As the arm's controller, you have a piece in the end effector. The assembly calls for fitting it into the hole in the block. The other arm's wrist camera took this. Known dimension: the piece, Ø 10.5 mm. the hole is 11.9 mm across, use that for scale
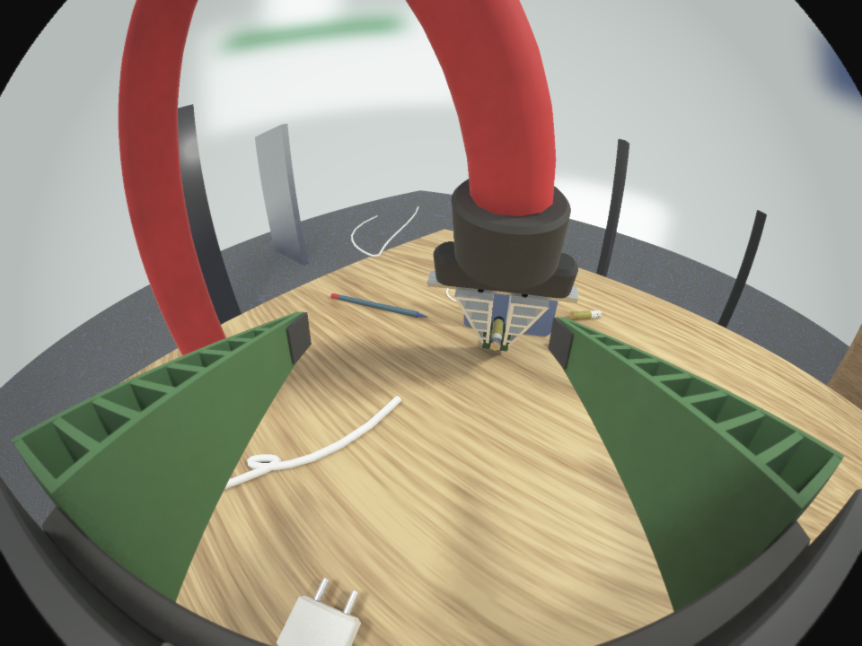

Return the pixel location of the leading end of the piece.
(498,322)
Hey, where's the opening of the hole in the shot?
(498,321)
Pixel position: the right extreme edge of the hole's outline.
(504,321)
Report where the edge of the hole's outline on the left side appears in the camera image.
(493,320)
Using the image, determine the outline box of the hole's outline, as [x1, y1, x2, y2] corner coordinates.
[493, 316, 504, 325]
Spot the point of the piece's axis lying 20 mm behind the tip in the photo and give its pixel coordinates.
(497,333)
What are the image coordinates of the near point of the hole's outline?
(499,316)
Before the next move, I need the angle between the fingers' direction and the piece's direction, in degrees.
69
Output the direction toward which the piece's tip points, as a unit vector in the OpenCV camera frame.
[0.25, -0.53, 0.81]
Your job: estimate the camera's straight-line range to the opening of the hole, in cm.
33.7 cm
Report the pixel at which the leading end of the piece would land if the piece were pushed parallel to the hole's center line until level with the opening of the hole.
(498,322)
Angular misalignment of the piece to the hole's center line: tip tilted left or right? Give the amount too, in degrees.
1 degree right
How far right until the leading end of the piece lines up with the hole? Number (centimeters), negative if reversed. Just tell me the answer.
0.0
